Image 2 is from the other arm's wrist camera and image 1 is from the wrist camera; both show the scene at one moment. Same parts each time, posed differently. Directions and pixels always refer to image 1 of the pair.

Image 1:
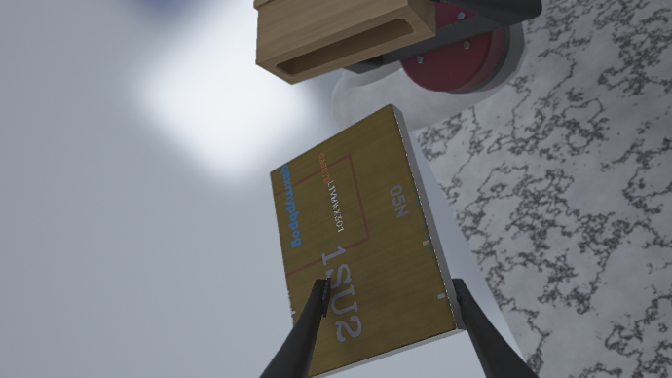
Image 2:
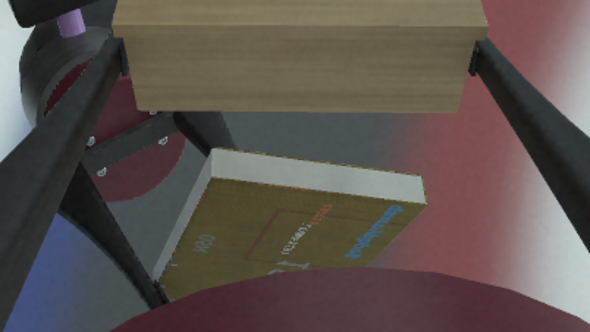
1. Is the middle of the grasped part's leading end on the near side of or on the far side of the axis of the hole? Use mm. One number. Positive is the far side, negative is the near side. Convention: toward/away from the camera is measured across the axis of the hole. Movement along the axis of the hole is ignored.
10
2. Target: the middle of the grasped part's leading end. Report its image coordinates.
(332, 144)

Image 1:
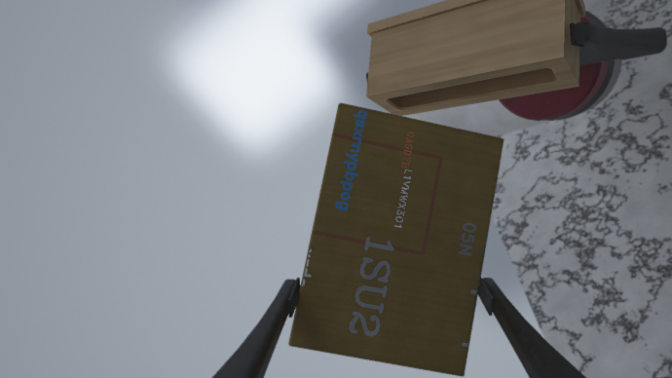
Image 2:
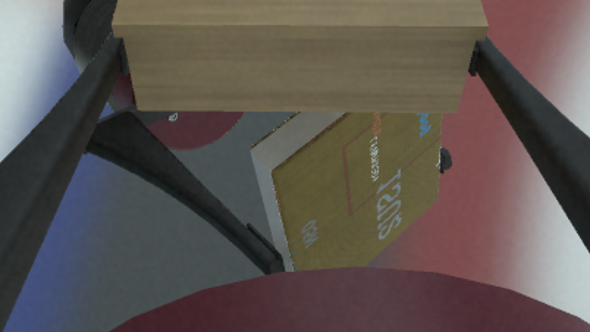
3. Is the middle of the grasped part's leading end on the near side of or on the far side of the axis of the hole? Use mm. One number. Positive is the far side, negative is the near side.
2
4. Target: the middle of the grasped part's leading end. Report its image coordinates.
(420, 124)
